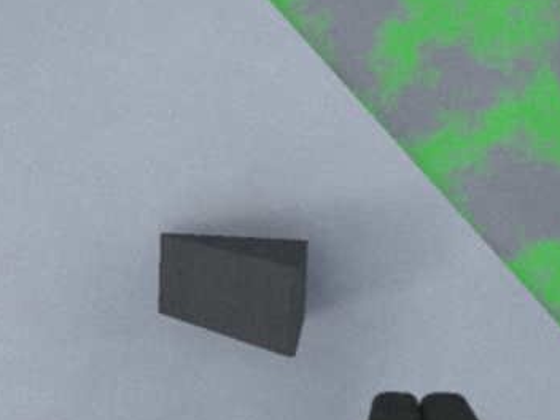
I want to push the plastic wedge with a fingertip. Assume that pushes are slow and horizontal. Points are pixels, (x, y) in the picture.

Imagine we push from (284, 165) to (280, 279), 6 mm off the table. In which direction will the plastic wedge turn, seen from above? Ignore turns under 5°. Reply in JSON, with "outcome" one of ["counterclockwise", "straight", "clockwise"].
{"outcome": "clockwise"}
